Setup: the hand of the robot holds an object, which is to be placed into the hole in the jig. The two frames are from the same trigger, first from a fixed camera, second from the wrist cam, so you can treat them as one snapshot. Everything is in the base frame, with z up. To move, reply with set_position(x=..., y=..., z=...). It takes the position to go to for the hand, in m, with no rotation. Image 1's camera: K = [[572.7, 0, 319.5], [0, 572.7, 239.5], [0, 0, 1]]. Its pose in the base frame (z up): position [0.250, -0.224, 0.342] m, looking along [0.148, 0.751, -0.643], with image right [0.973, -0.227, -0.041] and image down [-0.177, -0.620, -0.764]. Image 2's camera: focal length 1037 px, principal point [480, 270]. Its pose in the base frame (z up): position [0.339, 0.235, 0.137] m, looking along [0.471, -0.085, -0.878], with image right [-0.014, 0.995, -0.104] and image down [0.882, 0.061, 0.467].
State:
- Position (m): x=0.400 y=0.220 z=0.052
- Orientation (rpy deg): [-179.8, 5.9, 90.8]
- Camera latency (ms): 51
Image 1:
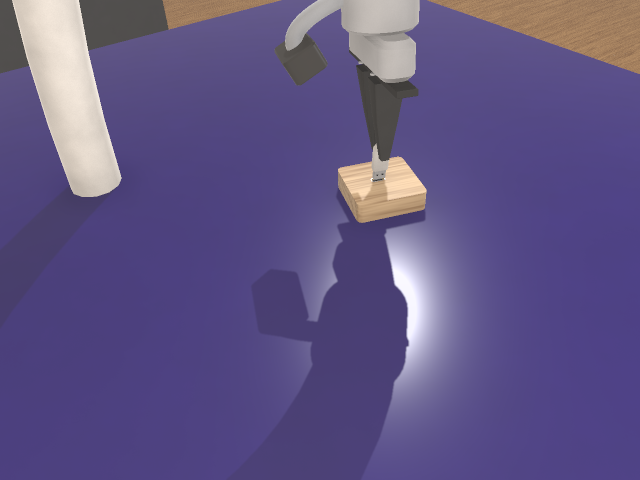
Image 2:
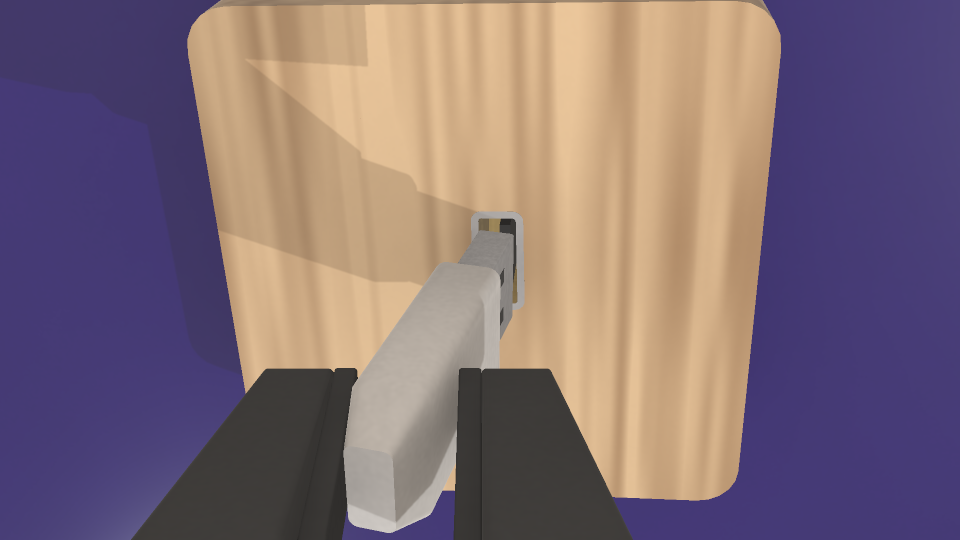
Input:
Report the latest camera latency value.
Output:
51 ms
